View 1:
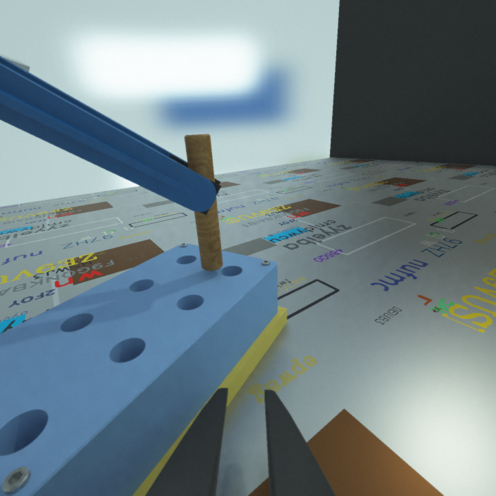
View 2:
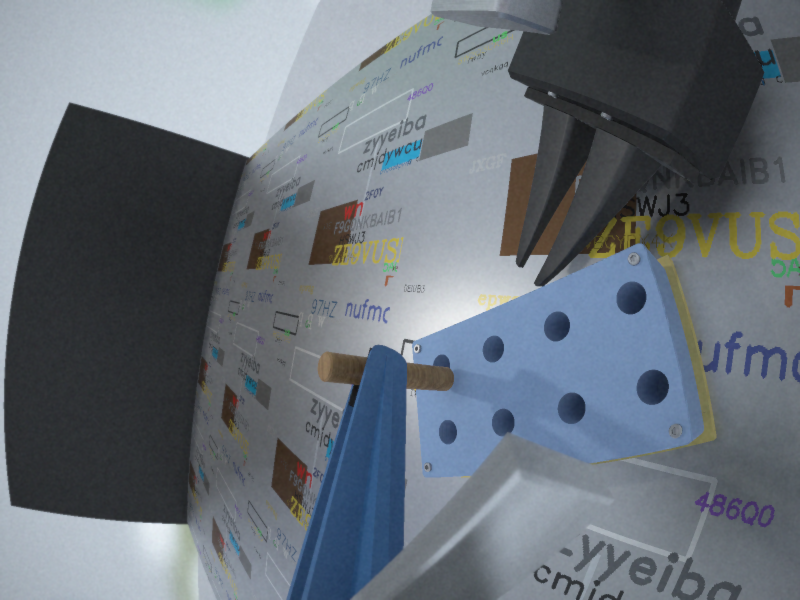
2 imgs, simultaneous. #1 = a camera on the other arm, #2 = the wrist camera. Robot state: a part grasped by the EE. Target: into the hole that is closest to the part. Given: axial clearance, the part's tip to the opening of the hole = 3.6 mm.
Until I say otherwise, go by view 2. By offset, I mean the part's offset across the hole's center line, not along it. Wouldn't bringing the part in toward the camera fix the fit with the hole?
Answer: No

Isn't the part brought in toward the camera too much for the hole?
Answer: Yes
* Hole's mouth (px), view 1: [231, 270]
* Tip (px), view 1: [212, 266]
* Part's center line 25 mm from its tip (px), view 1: [207, 222]
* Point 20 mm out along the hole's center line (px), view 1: [228, 236]
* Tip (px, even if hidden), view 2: [446, 379]
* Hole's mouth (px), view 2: [441, 366]
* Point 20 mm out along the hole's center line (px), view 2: [410, 362]
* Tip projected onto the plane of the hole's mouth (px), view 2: [451, 379]
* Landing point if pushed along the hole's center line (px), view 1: [213, 272]

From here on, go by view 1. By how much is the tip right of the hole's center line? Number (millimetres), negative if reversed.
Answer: -10.0

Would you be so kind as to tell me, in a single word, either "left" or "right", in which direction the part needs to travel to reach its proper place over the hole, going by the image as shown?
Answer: right
